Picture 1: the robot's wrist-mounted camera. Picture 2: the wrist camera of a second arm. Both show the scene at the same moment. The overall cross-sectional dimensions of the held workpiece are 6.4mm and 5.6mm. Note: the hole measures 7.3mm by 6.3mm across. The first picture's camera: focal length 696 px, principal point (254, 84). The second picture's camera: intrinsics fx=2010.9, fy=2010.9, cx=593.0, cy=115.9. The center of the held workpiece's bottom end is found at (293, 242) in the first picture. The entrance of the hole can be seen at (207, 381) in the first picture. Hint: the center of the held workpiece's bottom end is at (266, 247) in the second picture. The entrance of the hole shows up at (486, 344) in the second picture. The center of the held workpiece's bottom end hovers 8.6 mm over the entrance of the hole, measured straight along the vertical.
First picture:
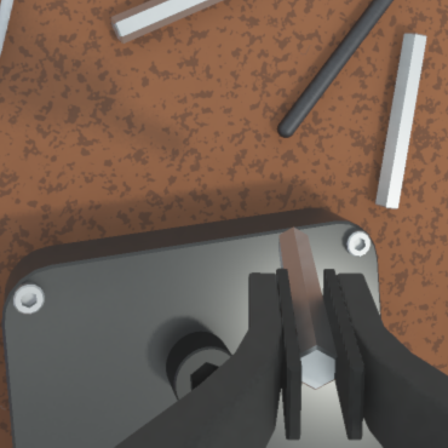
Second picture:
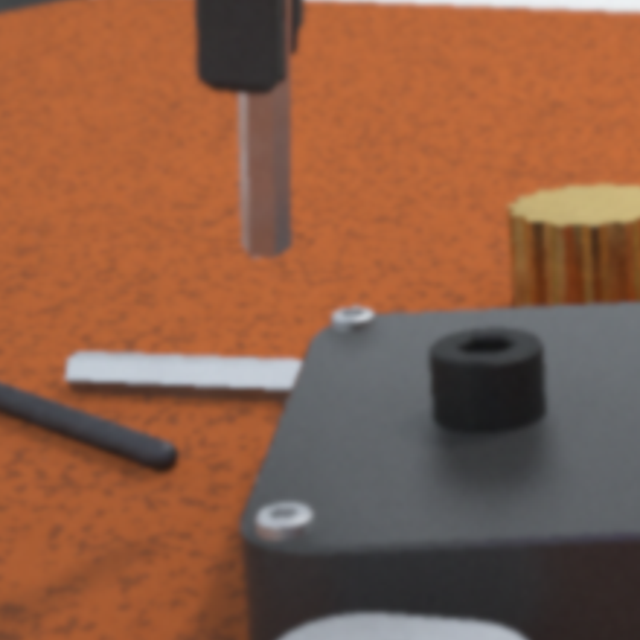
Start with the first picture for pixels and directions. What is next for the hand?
Tilt the held workpiece's back end 17° right and 7° up in the image, pivoting on its tip. Turn it 4° counterclockwise, as seen from its back end. Move the held workpiece 14.9 mm left and 29.1 mm down in the image. Then push it straight in.
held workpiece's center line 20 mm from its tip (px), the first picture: (301, 287)
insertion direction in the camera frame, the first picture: [-0.31, -0.03, 0.95]
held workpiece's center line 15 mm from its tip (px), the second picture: (265, 144)
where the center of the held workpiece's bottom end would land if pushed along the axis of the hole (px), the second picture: (271, 312)
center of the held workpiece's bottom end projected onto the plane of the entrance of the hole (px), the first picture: (278, 231)
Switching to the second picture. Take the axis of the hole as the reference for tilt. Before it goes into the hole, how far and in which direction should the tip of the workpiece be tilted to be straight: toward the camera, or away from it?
18° toward the camera
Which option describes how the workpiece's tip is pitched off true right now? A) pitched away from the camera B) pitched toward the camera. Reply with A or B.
A
